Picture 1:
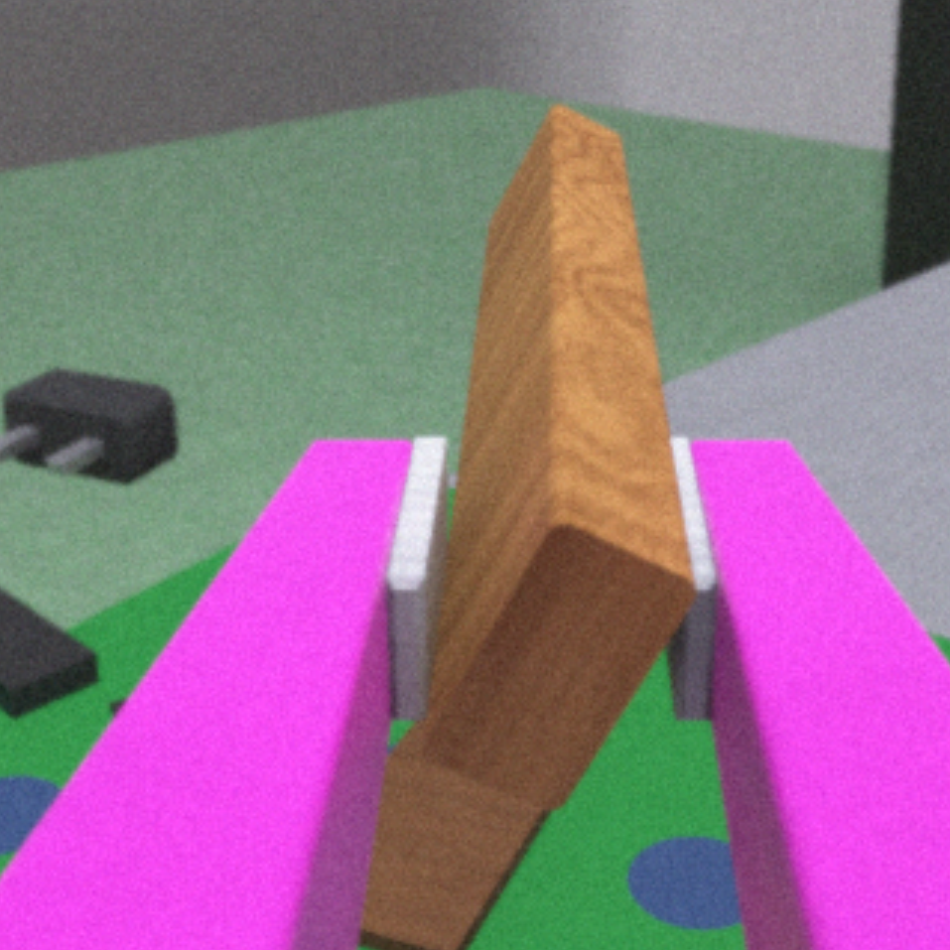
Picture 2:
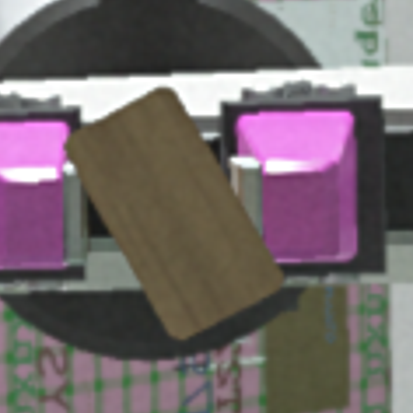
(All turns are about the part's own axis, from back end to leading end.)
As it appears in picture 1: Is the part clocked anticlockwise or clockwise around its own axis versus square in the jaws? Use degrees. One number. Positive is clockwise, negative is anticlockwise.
28

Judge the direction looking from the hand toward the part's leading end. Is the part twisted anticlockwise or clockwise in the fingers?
Clockwise

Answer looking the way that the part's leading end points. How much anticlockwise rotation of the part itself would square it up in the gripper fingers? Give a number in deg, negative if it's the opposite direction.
28
